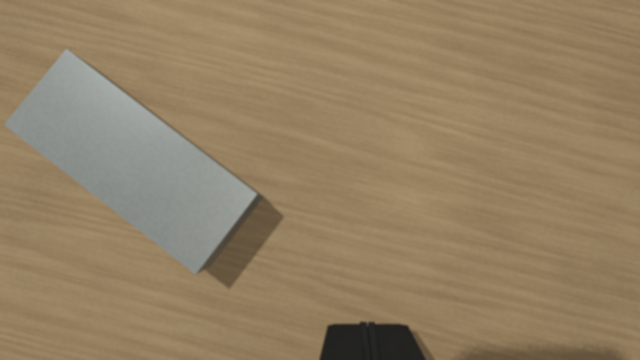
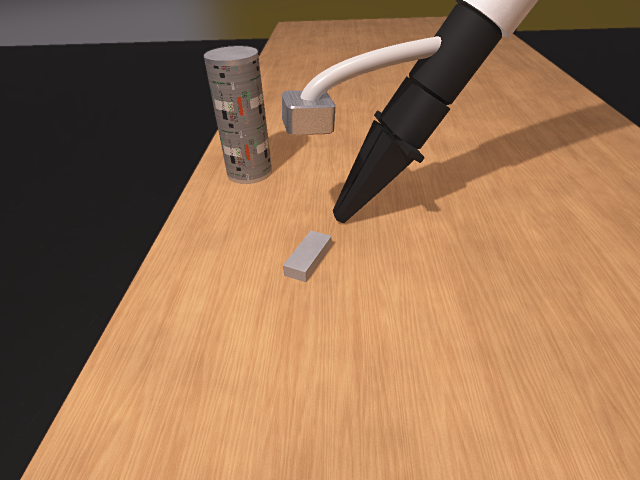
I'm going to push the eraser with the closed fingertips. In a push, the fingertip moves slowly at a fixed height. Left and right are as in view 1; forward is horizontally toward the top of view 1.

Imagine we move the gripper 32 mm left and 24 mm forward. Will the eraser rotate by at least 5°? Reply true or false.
false

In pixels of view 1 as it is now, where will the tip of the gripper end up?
(222, 224)

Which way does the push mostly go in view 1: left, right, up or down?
left

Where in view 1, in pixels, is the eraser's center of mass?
(140, 162)

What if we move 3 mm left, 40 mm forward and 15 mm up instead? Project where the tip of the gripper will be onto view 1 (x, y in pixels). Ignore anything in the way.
(356, 147)
